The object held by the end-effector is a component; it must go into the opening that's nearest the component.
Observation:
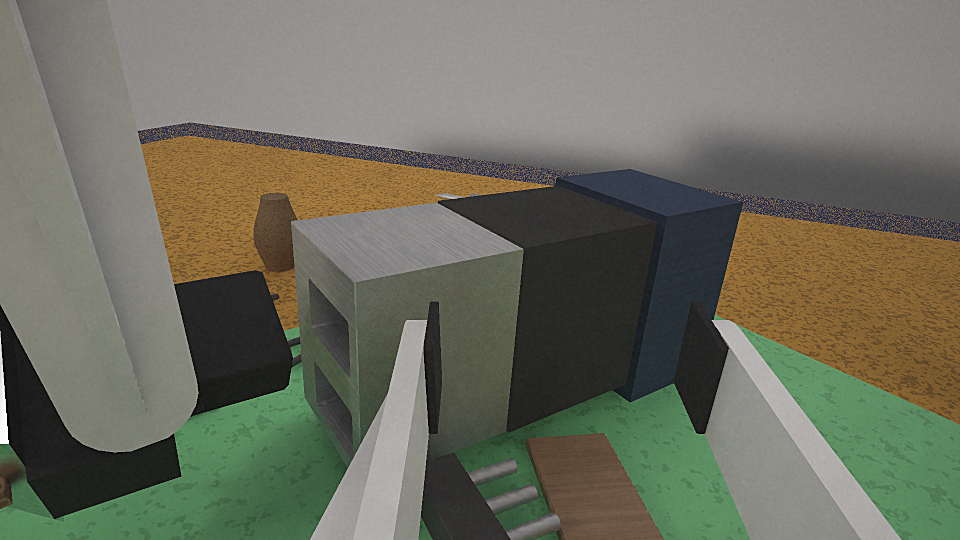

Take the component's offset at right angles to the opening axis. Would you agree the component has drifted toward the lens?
No
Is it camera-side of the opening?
No.
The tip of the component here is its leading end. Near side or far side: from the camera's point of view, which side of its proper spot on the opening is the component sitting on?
Far side
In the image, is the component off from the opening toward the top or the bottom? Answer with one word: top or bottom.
top
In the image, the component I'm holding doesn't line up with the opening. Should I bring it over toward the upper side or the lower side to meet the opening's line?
lower
